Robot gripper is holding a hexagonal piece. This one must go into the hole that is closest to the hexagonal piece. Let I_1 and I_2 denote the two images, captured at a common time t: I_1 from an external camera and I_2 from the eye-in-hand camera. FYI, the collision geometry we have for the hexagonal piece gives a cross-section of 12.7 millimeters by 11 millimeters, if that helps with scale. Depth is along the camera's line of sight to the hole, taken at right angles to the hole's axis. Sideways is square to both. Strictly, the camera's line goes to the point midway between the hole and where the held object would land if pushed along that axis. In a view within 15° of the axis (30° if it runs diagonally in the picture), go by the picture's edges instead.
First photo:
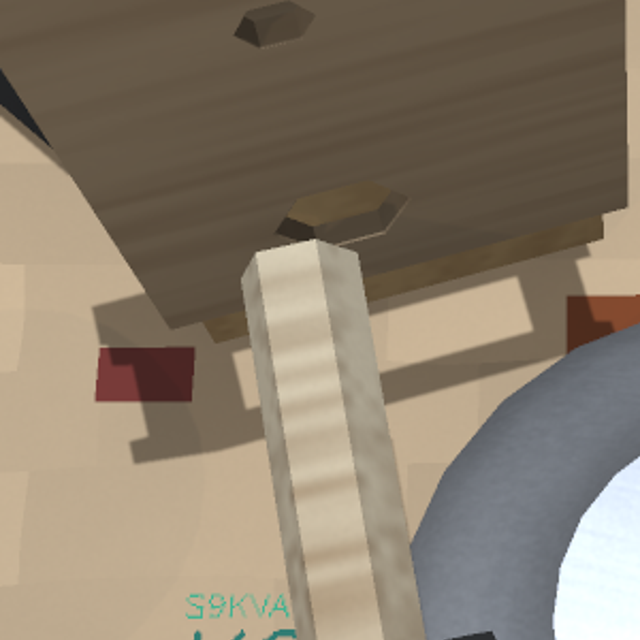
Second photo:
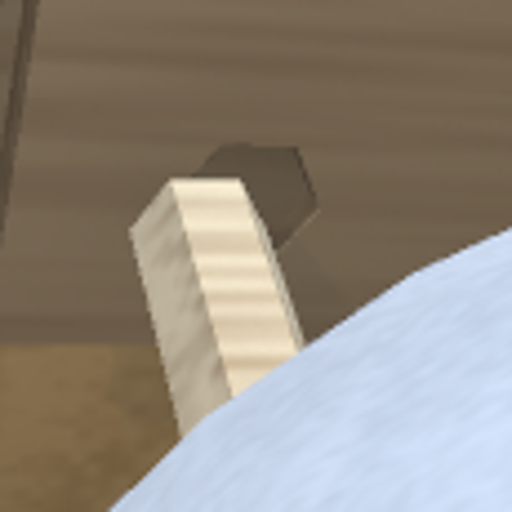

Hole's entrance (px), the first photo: (342, 216)
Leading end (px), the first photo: (299, 265)
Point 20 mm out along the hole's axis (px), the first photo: (388, 384)
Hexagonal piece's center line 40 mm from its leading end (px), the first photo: (359, 628)
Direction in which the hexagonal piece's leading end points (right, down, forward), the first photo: [-0.21, -0.93, 0.30]
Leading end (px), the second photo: (198, 230)
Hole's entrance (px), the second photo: (245, 205)
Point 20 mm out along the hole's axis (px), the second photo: (308, 335)
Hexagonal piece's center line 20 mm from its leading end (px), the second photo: (238, 366)
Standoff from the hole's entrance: 4.3 mm
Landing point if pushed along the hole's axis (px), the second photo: (187, 204)
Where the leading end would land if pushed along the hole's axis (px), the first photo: (290, 230)

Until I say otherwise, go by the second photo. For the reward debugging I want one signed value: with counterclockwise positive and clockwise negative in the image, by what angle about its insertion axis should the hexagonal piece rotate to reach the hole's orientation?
-5°

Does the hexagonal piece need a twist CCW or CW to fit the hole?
It needs a 5° twist CW.

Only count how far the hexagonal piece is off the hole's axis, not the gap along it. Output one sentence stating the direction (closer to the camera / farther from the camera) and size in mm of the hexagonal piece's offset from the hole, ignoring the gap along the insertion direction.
The hexagonal piece is 3.0 mm closer to the camera.

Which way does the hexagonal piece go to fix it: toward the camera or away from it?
Away from the camera, 3.0 mm.

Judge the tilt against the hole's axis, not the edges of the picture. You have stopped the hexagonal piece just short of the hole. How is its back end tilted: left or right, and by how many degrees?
Left, 4°

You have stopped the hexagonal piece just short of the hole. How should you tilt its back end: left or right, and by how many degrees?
Right, 4°
